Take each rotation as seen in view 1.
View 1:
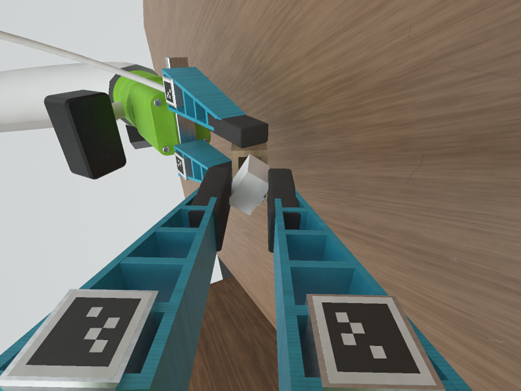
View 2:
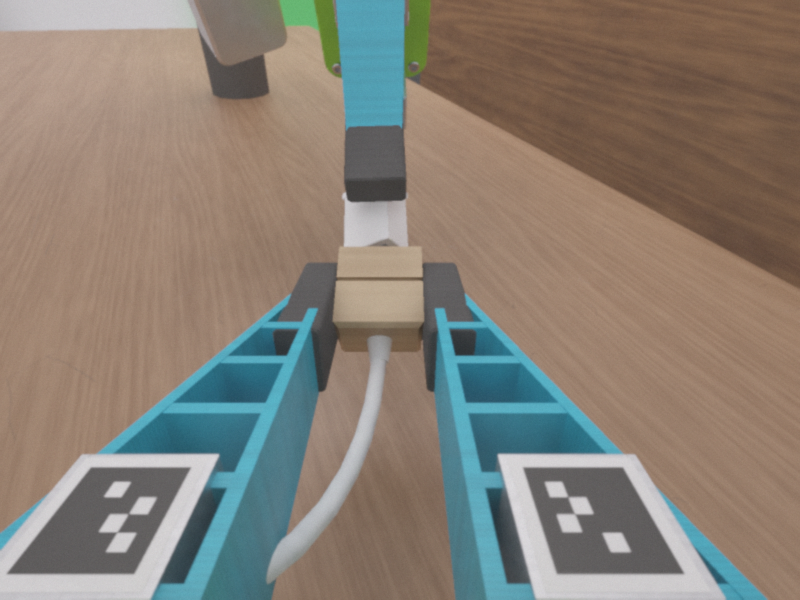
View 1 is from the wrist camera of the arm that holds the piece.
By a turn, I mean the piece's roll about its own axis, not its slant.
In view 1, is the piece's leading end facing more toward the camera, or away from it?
Away
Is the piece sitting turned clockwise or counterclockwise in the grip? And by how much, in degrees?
Clockwise, 31.7°
